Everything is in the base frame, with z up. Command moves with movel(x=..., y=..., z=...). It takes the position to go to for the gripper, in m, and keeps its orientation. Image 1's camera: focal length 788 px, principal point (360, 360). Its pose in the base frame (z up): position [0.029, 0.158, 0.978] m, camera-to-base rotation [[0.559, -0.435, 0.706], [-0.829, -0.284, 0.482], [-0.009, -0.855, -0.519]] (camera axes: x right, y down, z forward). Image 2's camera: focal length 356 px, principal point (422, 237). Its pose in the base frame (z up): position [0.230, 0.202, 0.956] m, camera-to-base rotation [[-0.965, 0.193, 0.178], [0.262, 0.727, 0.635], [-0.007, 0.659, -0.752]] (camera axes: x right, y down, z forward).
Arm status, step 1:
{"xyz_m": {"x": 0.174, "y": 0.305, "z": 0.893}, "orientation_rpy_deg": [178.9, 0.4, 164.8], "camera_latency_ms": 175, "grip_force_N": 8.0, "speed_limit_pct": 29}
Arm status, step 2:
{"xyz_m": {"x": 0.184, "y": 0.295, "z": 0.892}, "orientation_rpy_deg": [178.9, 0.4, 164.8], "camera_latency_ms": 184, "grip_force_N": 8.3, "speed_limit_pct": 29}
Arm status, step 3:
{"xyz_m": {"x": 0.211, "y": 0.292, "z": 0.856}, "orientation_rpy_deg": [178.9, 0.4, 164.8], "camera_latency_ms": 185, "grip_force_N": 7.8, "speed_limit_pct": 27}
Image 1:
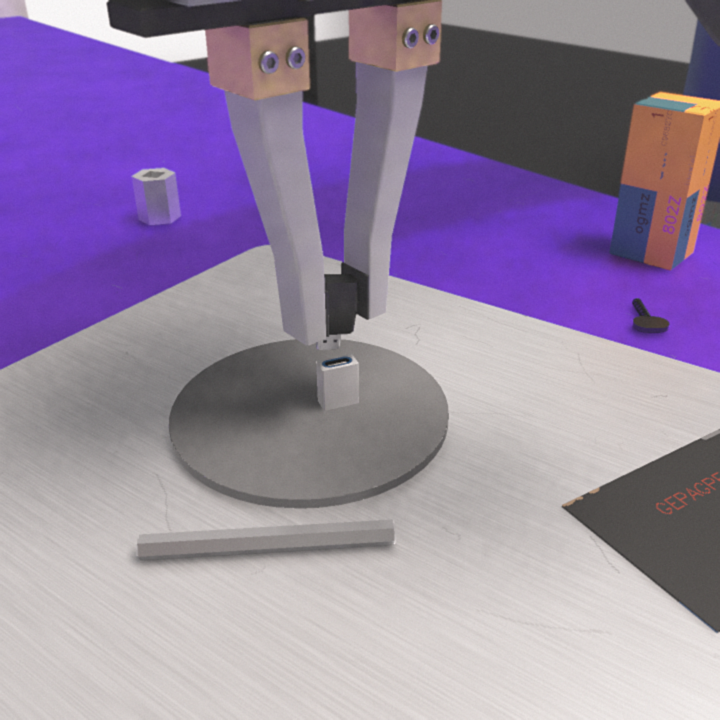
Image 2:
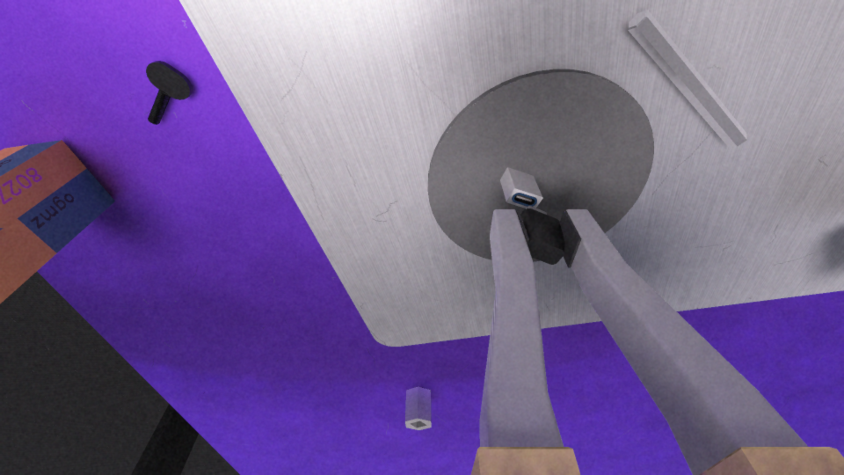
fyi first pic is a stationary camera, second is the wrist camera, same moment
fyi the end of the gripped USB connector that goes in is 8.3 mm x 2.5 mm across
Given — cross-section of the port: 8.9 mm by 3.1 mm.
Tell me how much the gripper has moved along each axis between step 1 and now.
{"x": 0.037, "y": -0.013, "z": -0.037}

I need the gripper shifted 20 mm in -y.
movel(x=0.211, y=0.272, z=0.856)

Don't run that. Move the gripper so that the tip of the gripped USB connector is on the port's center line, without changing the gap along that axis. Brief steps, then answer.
Now at {"x": 0.211, "y": 0.292, "z": 0.856}
Move by {"x": 0.003, "y": -0.002, "z": 0.000}
x: 0.211 + 0.003 = 0.214
y: 0.292 - 0.002 = 0.290
z: 0.856 + 0.000 = 0.856
Final answer: movel(x=0.214, y=0.290, z=0.856)
